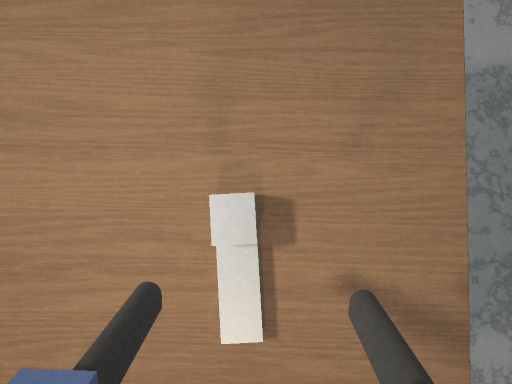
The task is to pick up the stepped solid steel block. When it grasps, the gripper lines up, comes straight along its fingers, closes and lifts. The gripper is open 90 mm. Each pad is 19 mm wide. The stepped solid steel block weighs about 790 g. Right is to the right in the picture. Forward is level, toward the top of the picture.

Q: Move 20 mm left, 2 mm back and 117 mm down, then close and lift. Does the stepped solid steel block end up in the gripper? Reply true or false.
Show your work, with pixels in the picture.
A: Open fingertips: (184, 258) and (285, 262)
Their height above the table: 10 mm
Way in: clear.
The fingers overlap it by 7 mm from their tips.
Width at the pads: 36 mm
Once gripped, the pads press on it head-on.
Weight: about 790 g
Center of mass: (237, 251)
The pads can hold that.
Answer: true

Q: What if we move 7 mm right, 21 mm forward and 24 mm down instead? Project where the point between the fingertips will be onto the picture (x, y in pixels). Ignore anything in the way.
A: (267, 250)

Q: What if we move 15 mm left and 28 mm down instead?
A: (229, 285)
